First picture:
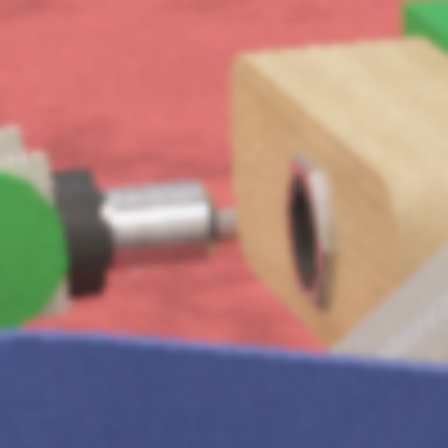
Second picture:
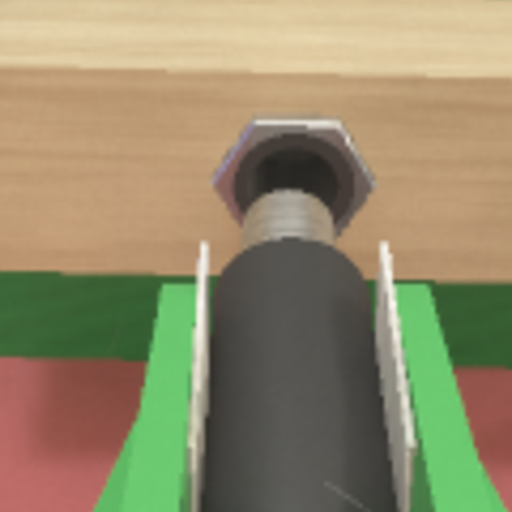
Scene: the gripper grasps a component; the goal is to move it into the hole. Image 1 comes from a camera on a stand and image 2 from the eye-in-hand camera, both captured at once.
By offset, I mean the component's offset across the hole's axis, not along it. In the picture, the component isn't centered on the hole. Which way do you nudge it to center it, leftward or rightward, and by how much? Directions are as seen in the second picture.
Rightward, 1 mm
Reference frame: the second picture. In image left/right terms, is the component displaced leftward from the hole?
Yes
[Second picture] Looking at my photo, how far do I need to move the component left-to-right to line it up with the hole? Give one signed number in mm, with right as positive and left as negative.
+1 mm
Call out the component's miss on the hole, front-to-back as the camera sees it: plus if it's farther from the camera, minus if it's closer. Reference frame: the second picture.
-2 mm
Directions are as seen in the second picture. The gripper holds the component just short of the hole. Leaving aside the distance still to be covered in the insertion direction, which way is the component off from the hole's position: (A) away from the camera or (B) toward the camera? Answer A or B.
B
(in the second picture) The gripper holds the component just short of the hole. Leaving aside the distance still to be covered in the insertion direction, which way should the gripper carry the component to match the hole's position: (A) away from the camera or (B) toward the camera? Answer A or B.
A
